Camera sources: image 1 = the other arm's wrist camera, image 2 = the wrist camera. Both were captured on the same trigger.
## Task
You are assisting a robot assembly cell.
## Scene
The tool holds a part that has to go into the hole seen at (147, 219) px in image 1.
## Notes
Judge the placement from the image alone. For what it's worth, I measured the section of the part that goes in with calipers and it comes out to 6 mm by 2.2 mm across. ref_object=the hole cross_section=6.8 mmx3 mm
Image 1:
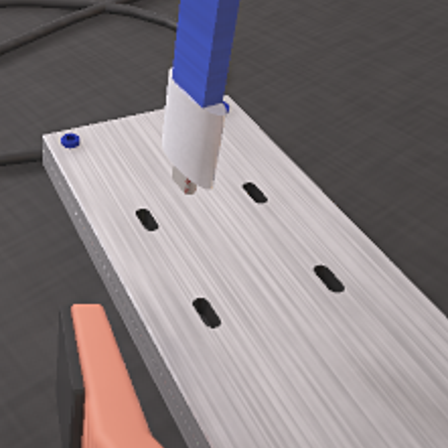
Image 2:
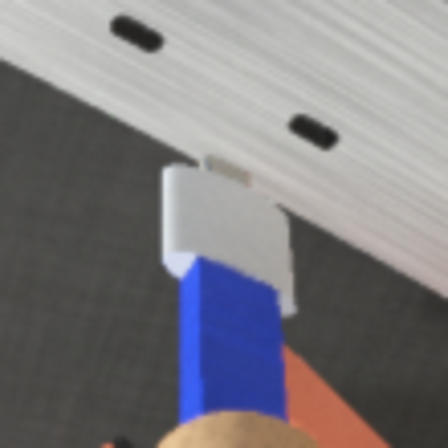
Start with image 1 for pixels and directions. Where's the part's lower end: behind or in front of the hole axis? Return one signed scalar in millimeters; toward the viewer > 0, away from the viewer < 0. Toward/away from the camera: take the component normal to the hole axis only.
10.0
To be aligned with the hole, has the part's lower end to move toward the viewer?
No
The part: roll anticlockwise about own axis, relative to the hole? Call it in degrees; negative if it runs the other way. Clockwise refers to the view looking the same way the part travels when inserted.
4
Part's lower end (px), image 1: [183, 184]
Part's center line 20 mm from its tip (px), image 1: [196, 92]
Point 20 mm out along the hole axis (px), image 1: [154, 145]
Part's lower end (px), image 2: [225, 169]
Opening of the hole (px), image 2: [137, 33]
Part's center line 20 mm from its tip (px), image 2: [229, 281]
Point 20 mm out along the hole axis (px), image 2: [134, 125]
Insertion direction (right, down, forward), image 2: [0.00, -0.75, 0.66]
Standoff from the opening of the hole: 19.6 mm
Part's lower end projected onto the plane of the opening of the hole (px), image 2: [221, 77]
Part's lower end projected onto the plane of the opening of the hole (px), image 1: [173, 258]
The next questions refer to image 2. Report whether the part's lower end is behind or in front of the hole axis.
Behind
